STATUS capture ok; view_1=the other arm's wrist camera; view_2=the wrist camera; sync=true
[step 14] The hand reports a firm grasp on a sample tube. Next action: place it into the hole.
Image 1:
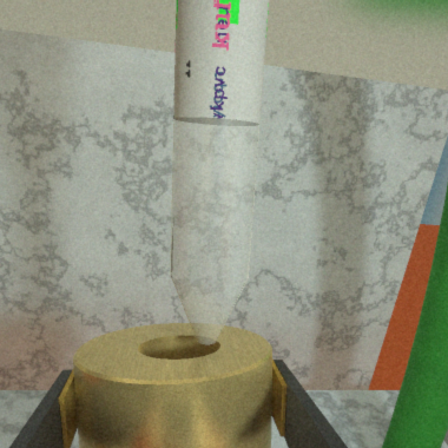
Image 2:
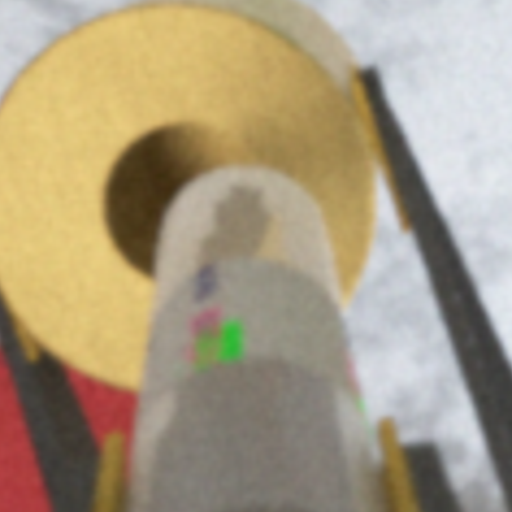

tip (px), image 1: [206, 341]
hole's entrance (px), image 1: [179, 346]
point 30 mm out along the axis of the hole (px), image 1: [177, 253]
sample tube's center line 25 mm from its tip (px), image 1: [210, 264]
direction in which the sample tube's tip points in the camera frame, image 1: [-0.06, 0.96, 0.28]
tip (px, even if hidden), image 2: [242, 207]
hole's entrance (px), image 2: [186, 205]
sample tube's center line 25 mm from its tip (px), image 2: [244, 254]
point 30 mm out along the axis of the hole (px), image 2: [163, 243]
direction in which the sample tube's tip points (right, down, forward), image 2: [-0.13, -0.24, 0.96]
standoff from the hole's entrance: 2 mm
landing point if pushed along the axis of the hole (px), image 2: [243, 204]
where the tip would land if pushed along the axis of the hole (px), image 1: [206, 347]
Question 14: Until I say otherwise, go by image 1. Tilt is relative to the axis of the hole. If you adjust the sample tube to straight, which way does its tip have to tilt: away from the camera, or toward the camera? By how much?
Toward the camera, 6 degrees
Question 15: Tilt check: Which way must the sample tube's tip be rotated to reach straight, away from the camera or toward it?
The tip must be rotated 6° toward the camera.
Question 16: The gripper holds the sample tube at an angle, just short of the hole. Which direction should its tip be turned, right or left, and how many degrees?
Right, 3 degrees
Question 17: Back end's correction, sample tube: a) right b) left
b
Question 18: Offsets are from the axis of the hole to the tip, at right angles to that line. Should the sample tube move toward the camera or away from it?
away
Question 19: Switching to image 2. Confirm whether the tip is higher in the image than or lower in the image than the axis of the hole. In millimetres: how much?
0 mm
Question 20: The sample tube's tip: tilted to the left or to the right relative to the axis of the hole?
left
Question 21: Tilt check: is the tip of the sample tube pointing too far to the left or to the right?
left
